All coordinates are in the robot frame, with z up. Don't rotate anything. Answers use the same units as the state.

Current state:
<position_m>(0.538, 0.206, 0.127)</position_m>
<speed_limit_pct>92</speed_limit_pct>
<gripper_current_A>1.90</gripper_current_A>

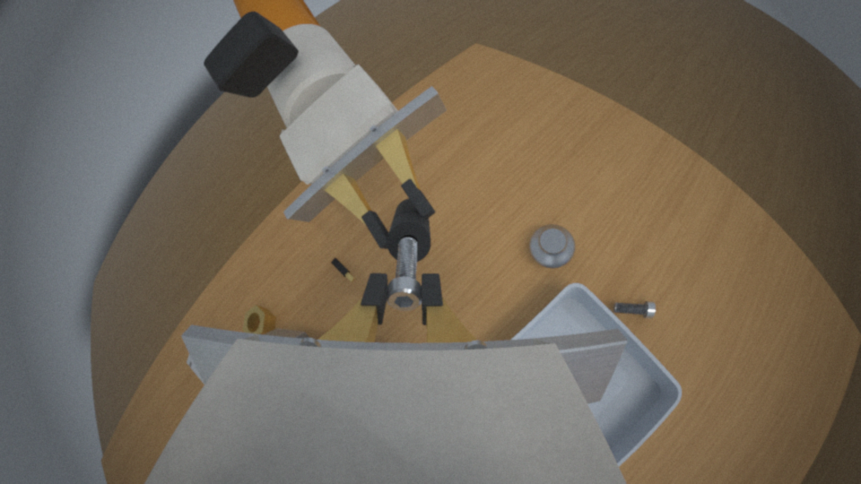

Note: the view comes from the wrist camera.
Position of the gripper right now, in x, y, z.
(0.538, 0.206, 0.127)
